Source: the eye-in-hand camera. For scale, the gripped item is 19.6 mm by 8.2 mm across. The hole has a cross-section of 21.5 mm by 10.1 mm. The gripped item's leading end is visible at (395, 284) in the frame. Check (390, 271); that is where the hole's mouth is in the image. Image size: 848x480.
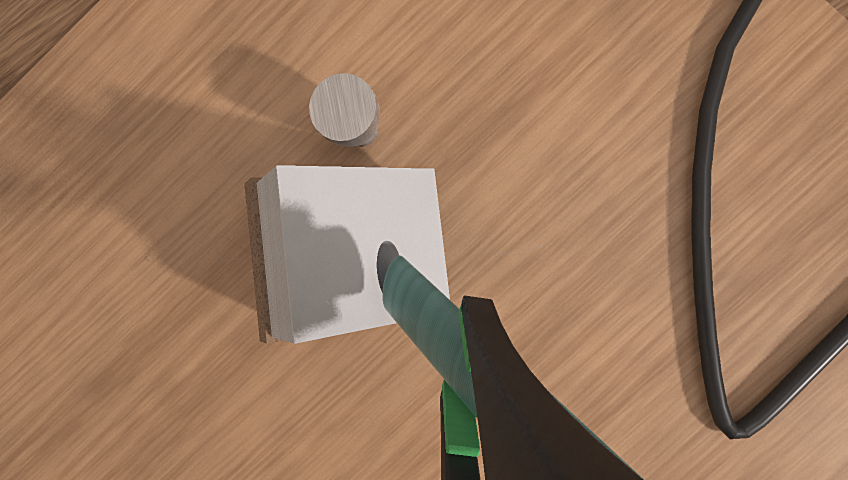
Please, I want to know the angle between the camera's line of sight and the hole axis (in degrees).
29
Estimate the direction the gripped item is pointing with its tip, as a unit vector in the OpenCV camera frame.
[-0.51, -0.41, 0.76]
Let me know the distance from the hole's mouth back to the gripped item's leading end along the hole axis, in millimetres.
16.6
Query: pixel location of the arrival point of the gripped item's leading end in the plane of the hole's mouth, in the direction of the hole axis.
(370, 285)
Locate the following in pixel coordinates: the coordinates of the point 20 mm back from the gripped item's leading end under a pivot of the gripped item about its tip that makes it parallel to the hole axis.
(432, 282)
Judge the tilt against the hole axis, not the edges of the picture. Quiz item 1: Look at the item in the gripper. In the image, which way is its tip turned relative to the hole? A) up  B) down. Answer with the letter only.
A
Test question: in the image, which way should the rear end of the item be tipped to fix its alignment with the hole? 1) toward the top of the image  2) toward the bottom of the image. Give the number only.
1
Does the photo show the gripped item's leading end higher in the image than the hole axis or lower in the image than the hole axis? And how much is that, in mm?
4.3 mm lower
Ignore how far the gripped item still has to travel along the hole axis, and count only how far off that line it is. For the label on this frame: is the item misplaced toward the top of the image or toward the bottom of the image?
Bottom
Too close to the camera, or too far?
Too close.
